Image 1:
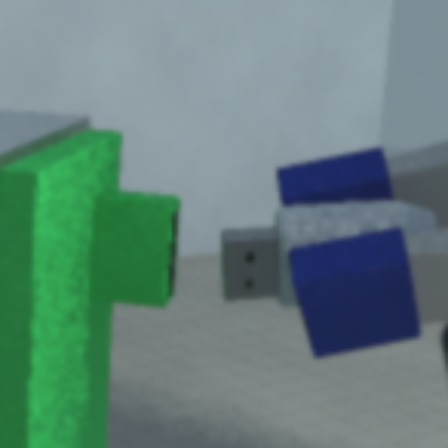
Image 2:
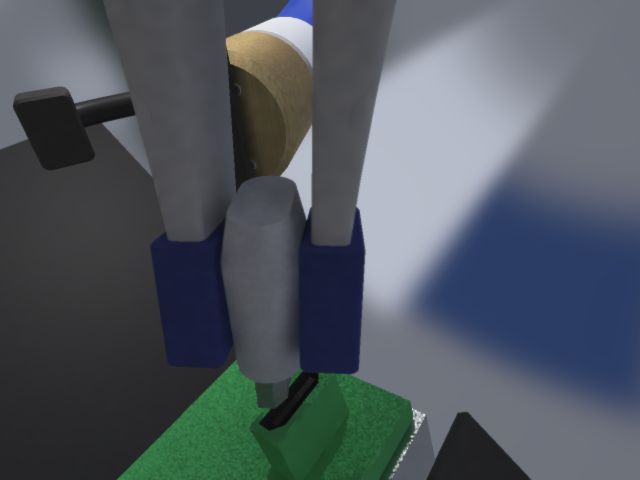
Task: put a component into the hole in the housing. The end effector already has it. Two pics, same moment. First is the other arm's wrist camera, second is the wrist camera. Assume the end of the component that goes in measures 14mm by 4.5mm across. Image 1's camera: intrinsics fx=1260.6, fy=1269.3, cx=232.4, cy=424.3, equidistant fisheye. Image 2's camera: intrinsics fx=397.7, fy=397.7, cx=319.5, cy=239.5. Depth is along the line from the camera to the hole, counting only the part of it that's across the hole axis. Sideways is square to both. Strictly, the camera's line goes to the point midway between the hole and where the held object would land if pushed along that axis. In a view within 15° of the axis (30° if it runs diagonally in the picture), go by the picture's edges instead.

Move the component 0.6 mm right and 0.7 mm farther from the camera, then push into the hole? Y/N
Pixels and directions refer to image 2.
No. Tilt the component's back end 13° left and 8° farther from the camera, pivoting on its tip. Twist it 34° clockwise, as seen from its back end. Then make that move, and push it straight in.
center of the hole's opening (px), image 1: [173, 252]
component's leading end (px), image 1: [221, 262]
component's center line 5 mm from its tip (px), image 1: [252, 259]
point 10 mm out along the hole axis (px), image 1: [234, 258]
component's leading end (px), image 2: [278, 373]
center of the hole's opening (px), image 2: [293, 397]
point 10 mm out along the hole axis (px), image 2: [276, 361]
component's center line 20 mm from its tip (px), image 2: [270, 283]
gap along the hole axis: 7.9 mm
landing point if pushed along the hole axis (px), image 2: [291, 402]
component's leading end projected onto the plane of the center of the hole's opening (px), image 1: [173, 256]
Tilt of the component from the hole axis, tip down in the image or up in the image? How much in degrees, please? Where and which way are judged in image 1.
10° down
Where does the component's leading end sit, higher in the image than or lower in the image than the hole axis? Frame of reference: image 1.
lower
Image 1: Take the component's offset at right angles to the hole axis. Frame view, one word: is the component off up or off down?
down
